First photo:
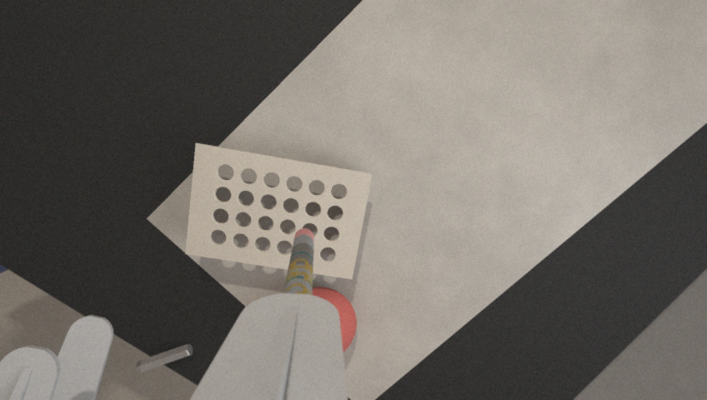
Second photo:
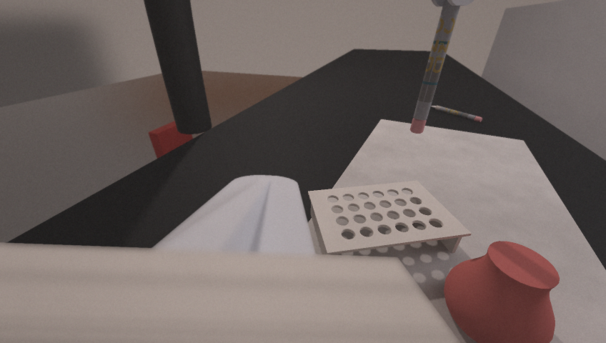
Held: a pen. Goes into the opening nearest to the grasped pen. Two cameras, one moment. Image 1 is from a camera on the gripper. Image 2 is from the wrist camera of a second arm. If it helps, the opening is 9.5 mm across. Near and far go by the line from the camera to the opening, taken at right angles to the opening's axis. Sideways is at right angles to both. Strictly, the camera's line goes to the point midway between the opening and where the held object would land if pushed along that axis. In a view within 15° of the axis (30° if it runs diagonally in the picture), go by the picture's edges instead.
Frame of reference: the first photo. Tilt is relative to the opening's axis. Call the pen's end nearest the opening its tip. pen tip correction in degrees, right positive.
3
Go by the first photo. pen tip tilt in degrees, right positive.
-3
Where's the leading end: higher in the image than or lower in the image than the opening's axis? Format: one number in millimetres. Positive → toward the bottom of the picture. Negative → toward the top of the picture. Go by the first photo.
-2.5
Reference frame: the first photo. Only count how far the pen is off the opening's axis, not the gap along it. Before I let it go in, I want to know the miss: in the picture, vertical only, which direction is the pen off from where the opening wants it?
Up
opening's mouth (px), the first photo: (312, 209)
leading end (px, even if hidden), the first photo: (304, 237)
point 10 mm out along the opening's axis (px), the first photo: (311, 213)
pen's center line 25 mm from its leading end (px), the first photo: (302, 255)
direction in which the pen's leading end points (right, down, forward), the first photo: [-0.09, -0.20, 0.98]
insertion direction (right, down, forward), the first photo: [-0.04, -0.22, 0.98]
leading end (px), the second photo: (416, 132)
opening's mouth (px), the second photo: (400, 202)
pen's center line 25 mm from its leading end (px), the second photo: (426, 95)
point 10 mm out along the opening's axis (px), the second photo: (403, 192)
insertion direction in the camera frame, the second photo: [0.00, 0.86, 0.52]
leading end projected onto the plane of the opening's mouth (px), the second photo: (398, 200)
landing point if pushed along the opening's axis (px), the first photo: (312, 205)
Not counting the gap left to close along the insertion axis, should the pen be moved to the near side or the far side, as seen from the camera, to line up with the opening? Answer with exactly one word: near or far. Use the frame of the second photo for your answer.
near
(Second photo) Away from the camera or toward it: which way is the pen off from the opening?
away
